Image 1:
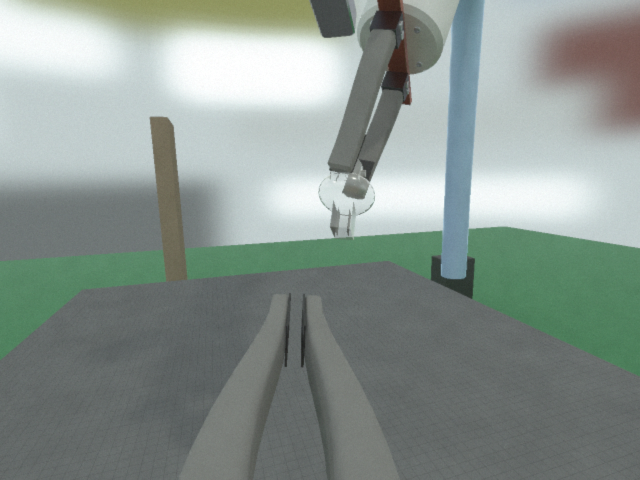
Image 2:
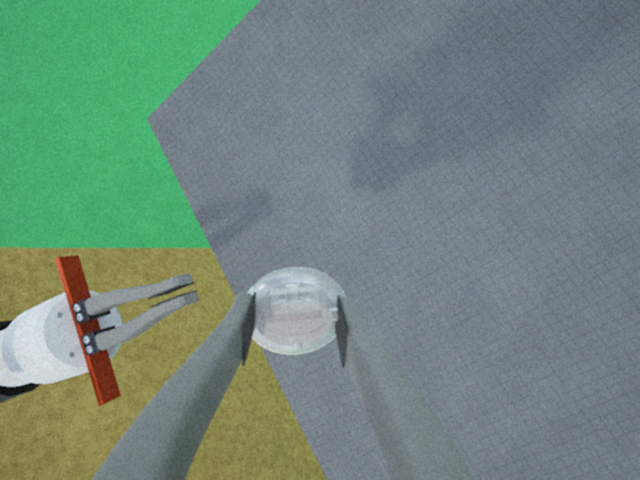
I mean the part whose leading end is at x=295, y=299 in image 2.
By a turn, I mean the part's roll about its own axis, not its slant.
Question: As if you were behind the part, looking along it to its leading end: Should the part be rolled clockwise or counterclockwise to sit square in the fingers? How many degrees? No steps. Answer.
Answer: clockwise, 7 degrees
